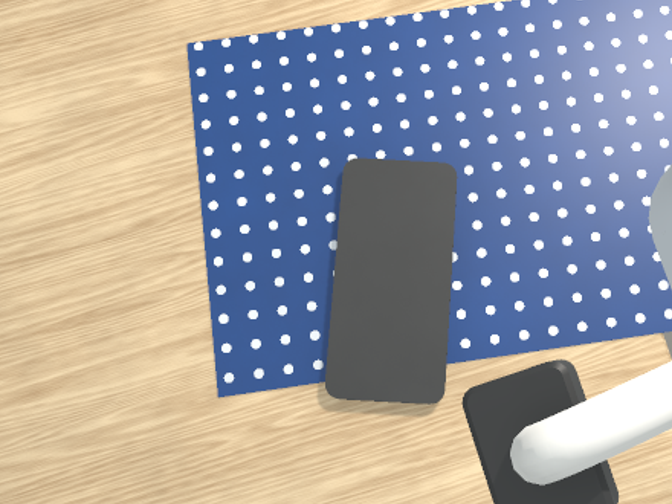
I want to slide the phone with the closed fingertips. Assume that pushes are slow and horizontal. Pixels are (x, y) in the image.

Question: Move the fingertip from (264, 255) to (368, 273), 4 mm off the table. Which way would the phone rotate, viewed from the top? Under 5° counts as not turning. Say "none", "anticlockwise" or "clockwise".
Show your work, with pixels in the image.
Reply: In the image, it goes mostly right.
The center of mass is at (393, 278).
The push's line passes through the center of mass.
Pushing right, through the center of mass, slides it with almost no turn.
Answer: none
